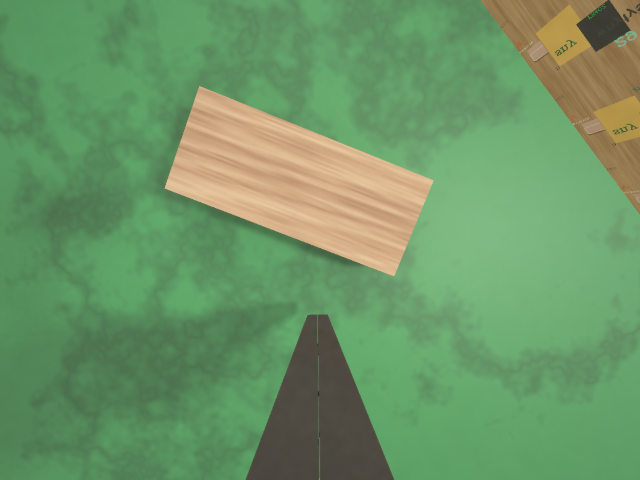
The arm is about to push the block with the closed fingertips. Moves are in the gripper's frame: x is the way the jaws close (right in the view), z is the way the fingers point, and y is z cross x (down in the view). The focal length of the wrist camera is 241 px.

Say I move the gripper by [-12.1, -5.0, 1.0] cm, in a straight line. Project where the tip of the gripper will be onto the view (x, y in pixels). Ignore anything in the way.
[111, 239]

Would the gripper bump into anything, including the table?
No
